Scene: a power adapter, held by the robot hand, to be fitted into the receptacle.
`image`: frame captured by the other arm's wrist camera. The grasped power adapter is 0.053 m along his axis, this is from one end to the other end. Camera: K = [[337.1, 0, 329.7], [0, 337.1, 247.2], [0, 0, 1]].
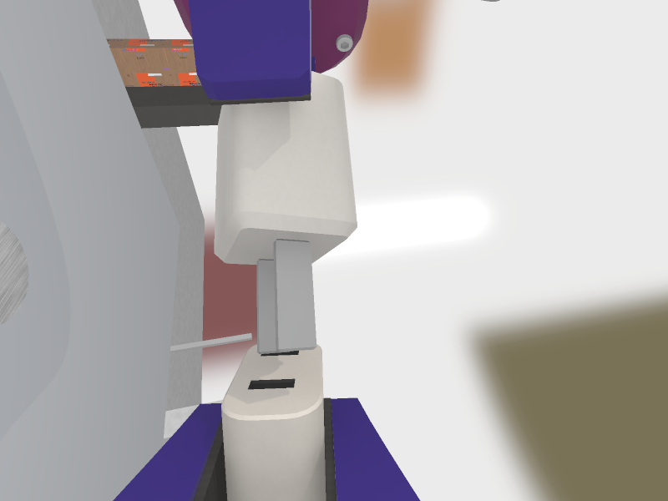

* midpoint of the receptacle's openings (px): (276, 366)
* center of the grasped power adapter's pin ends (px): (284, 351)
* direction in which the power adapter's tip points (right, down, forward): [0.07, 0.95, -0.30]
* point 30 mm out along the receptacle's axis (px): (269, 209)
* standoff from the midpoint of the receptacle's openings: 5.3 mm
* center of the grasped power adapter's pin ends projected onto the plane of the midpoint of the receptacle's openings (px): (285, 380)
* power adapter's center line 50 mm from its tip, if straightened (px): (272, 45)
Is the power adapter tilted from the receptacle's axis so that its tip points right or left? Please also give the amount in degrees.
left, 1°
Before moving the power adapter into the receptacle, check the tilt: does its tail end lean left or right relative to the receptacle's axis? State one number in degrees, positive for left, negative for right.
-1
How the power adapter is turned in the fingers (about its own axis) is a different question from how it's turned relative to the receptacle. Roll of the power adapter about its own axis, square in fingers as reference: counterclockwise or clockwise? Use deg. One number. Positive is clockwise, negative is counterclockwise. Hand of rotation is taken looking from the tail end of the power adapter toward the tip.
-24
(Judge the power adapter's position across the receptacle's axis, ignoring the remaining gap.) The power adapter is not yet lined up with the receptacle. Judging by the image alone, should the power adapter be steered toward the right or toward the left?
Toward the left
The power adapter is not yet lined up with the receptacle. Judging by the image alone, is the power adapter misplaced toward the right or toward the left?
Toward the right
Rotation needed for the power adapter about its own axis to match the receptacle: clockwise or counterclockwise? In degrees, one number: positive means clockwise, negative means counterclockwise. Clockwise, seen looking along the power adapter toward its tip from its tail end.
24
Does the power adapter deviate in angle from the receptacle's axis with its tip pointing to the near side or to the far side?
near side
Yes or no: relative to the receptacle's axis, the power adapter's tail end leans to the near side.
no
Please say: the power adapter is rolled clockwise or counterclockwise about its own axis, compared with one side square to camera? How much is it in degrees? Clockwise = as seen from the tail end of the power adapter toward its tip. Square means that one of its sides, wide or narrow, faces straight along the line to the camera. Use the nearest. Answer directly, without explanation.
counterclockwise, 17°
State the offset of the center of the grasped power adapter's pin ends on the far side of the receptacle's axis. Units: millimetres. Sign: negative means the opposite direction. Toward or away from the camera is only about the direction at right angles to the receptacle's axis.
-5.6
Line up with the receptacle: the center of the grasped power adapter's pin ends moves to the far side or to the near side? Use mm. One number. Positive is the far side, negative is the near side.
5.6
